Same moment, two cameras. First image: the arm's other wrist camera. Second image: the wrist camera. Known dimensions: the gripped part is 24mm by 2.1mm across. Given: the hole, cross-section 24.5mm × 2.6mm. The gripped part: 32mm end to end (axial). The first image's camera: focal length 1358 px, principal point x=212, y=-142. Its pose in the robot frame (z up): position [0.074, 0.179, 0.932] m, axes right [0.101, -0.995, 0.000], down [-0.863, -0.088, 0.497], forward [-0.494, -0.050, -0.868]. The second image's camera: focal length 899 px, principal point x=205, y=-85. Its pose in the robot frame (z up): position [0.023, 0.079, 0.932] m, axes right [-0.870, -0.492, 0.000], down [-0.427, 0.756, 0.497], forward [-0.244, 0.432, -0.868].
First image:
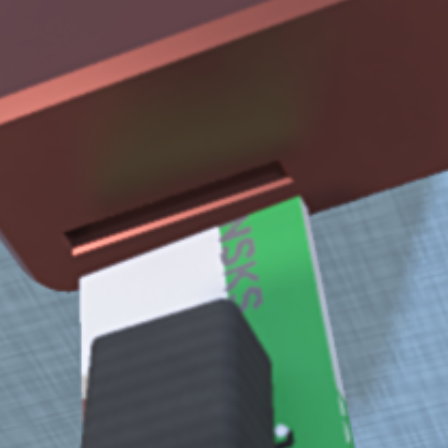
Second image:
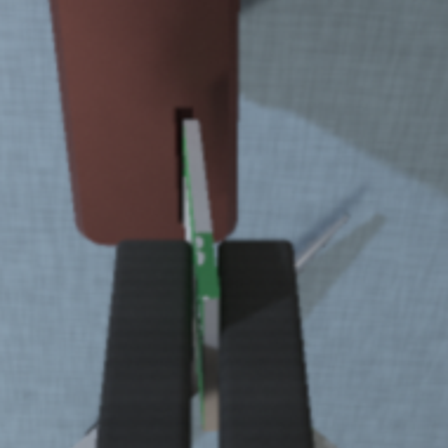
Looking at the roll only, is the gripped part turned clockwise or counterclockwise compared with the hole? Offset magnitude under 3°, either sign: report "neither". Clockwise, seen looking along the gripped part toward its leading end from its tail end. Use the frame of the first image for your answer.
neither
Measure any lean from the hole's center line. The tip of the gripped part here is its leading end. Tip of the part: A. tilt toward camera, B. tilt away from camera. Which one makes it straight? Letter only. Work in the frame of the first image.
B
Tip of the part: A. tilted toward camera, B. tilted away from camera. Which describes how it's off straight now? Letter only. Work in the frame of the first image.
A
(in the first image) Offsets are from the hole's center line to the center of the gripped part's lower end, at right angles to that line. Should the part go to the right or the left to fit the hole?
It should go to the left.
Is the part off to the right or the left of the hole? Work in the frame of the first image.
It's off to the right.
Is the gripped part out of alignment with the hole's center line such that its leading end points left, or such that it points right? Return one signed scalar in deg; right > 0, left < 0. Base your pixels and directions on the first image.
-5
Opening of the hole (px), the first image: x=174, y=208
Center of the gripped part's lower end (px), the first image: x=192, y=242
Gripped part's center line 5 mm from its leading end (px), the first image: x=196, y=282
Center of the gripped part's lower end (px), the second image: x=191, y=182
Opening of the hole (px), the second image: x=185, y=168
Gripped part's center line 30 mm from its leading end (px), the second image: x=209, y=353
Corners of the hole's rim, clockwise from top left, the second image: x=175, y=109, x=192, y=109, x=195, y=222, x=179, y=222
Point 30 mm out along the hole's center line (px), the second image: x=181, y=339
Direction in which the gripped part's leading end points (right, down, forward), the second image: [-0.09, -0.44, 0.89]
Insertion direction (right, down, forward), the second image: [0.00, -0.50, 0.87]
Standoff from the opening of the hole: 4.6 mm
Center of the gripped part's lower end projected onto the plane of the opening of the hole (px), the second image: x=192, y=160
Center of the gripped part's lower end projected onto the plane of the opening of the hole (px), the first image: x=193, y=209
